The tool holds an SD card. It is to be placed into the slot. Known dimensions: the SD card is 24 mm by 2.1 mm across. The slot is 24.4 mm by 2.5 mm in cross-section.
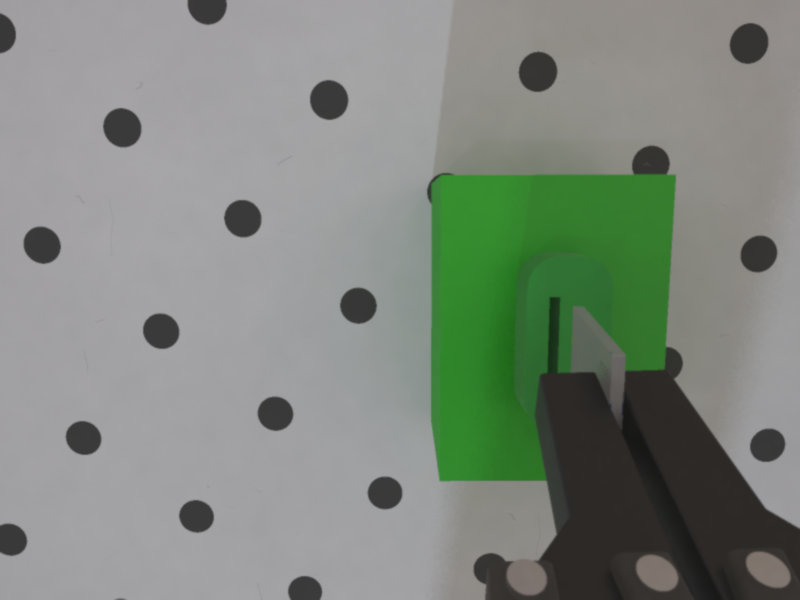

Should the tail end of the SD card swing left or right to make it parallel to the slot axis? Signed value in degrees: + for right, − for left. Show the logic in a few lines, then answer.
Leading end at (576, 360)
10 mm back along its center line: (586, 376)
If it were straight, that would be at (590, 372)
The difference has a component of 4.0 px left
At about 5.01 px/mm, that's 4.0 / 5.01 = 0.8 mm
Its tail end leans asin(0.8 / 10) = 5° that way, so its leading end points right
Answer: 5
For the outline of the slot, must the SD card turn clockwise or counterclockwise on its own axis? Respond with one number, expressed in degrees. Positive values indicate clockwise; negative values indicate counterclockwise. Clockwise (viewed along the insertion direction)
2
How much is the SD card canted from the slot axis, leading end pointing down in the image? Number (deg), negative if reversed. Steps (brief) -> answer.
Leading end at (576, 360)
10 mm back along its center line: (586, 376)
If it were straight, that would be at (590, 372)
The difference has a component of 4.4 px down in the image
At about 4.88 px/mm, that's 4.4 / 4.88 = 0.9 mm
Its tail end leans asin(0.9 / 10) = 5° that way, so its leading end points up in the image
Answer: -5
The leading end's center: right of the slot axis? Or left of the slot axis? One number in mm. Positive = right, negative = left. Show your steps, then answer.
Leading end at (576, 360), slot at (553, 348)
Gap along the axis ≈ 12.2 mm
Pushed straight in, it lands at (561, 347)
Its miss has a component of 8.1 px right
Scale that way ≈ 4.24 px/mm
Offset = 8.1 / 4.24 = 1.9 mm
Answer: 1.9
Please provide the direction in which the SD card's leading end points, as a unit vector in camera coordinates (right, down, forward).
[0.08, -0.23, 0.97]
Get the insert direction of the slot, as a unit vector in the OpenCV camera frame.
[0.00, -0.14, 0.99]
